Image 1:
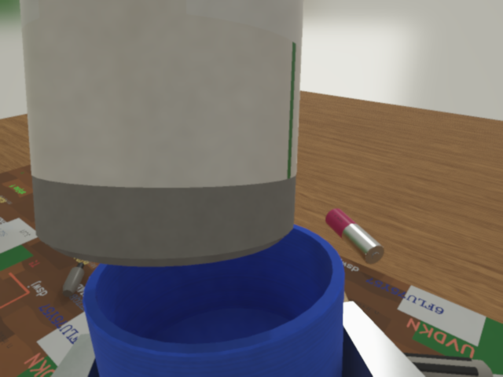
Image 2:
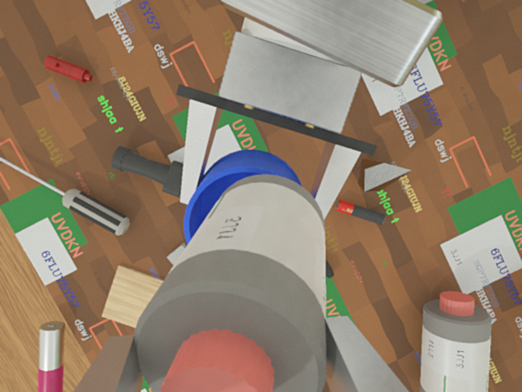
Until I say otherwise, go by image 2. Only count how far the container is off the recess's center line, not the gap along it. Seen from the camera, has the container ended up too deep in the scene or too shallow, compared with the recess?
Too shallow

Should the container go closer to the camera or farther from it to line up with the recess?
Farther

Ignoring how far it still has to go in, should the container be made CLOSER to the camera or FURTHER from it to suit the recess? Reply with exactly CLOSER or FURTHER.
FURTHER

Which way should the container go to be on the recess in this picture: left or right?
left

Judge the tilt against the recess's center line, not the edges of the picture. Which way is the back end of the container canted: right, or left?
It's canted left.

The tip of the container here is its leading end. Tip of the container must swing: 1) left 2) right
1

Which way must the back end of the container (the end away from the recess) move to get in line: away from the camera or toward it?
Toward it

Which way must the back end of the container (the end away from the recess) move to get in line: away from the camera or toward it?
Toward it

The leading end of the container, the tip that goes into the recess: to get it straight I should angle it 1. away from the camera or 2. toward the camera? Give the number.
1
